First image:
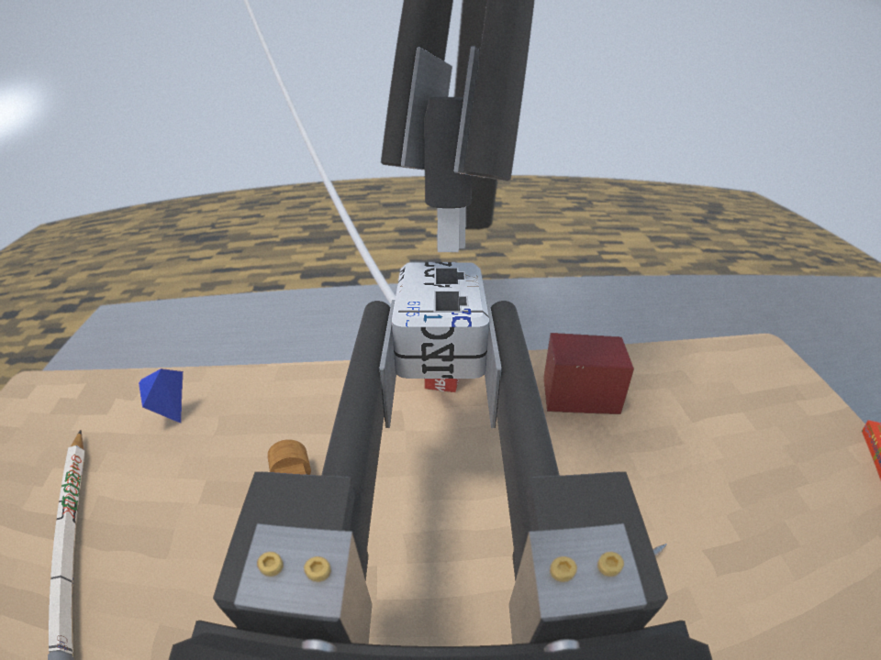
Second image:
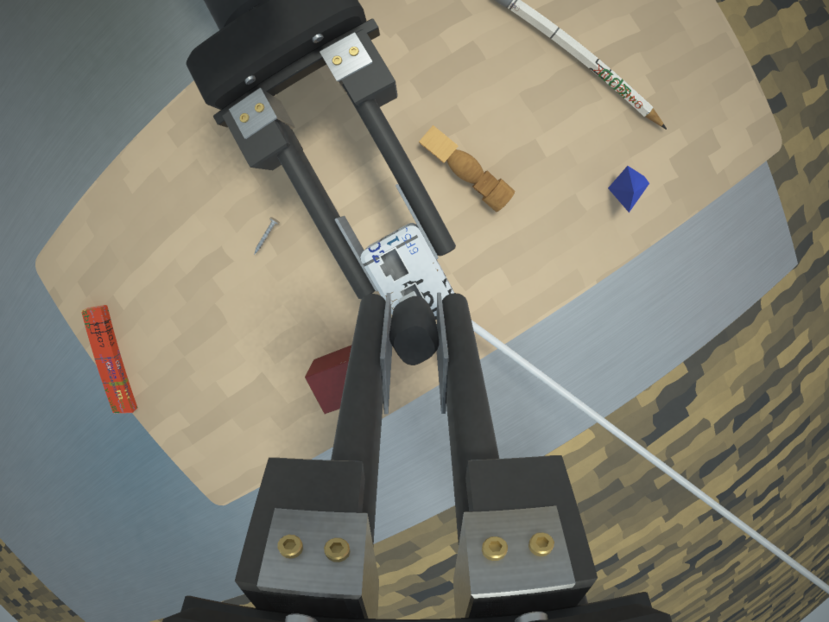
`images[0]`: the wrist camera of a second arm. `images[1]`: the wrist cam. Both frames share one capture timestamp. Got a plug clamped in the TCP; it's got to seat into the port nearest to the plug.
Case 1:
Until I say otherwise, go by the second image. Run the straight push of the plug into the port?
Yes. It's lined up and straight, so slide it straight in.
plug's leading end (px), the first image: (447, 245)
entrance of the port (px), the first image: (446, 275)
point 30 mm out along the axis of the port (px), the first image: (447, 189)
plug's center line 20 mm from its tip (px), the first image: (448, 186)
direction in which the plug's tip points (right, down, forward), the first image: [0.00, 0.84, 0.54]
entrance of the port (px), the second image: (414, 299)
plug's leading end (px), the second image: (413, 306)
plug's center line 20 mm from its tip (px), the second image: (414, 320)
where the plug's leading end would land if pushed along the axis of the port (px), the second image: (413, 300)
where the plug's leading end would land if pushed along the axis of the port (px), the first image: (447, 275)
